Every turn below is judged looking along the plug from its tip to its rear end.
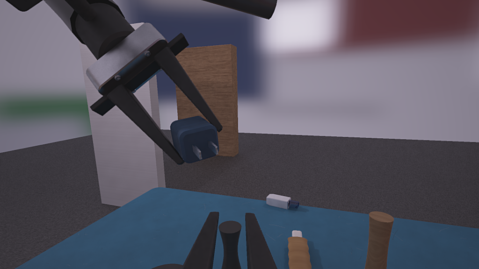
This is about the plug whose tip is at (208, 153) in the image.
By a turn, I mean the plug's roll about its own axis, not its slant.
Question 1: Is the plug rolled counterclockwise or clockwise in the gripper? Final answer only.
clockwise

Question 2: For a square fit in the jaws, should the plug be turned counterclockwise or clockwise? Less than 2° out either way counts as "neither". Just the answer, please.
counterclockwise
